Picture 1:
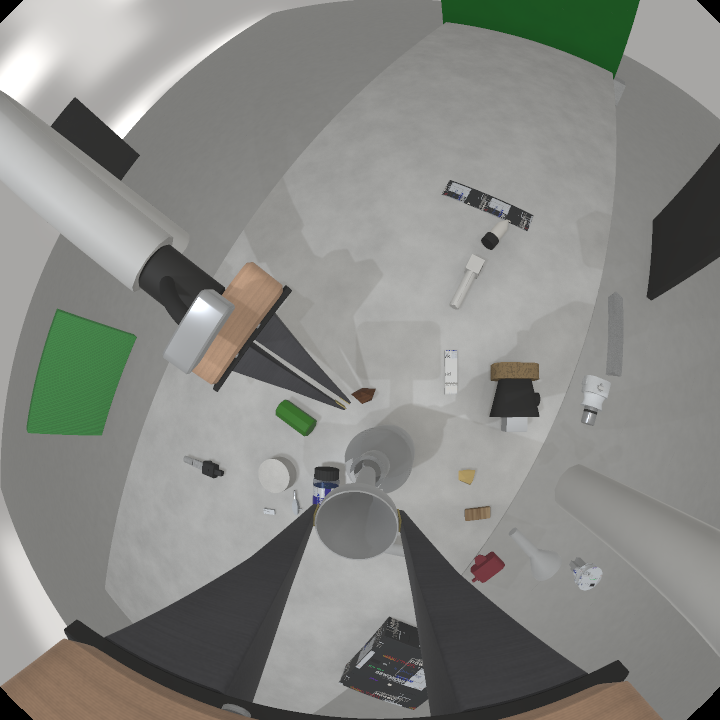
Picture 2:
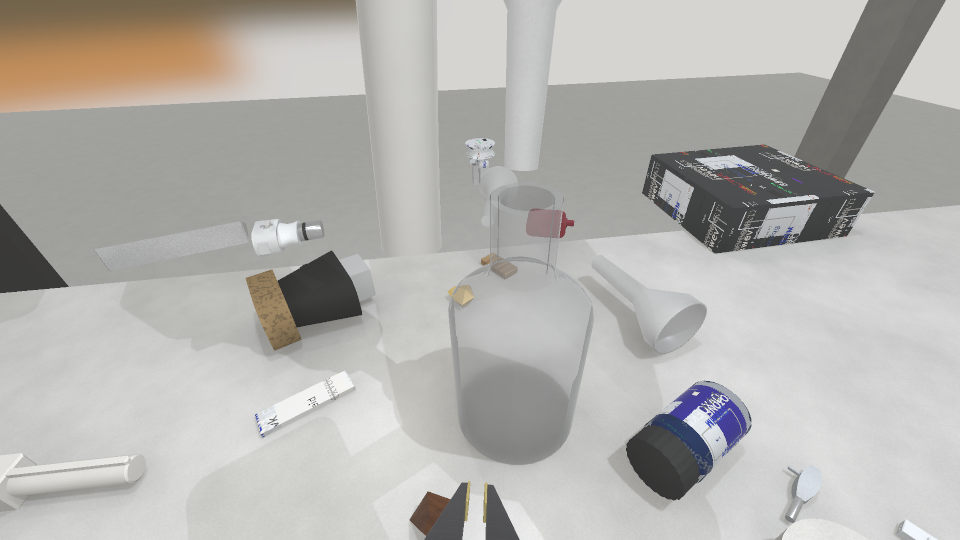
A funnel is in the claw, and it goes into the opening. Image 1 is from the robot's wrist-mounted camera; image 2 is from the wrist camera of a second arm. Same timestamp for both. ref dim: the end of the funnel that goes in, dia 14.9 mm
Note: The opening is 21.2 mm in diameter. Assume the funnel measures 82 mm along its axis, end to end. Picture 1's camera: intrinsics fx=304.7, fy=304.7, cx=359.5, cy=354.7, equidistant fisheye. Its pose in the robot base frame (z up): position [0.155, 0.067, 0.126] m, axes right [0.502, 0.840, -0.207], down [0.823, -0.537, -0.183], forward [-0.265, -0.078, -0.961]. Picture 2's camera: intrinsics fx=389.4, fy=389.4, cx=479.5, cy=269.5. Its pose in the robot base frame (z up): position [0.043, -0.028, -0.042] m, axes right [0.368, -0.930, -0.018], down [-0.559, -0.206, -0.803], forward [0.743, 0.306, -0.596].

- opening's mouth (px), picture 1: [367, 472]
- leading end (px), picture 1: [367, 473]
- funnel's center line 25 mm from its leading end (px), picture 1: [364, 486]
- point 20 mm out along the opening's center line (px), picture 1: [362, 477]
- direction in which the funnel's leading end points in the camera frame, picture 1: [0.09, 0.05, 0.99]
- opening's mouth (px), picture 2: [526, 197]
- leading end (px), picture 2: [521, 167]
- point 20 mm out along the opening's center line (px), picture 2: [529, 144]
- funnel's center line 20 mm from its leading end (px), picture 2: [525, 106]
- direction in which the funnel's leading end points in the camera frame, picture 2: [-0.02, 0.90, 0.44]
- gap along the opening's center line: 11 mm
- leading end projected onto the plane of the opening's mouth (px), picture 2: [519, 196]
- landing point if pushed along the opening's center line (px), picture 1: [370, 470]
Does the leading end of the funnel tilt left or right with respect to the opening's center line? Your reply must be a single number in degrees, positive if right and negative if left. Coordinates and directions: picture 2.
-1
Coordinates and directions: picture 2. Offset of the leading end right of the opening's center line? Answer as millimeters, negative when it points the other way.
-3
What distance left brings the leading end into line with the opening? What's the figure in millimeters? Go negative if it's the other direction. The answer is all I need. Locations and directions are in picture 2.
-3
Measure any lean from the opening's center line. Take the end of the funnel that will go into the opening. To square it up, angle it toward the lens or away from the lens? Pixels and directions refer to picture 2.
Away from the lens
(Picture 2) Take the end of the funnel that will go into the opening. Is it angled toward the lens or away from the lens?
Toward the lens
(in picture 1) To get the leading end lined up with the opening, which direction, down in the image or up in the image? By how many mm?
1 mm down
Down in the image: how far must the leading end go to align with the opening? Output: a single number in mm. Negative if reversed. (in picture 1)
1
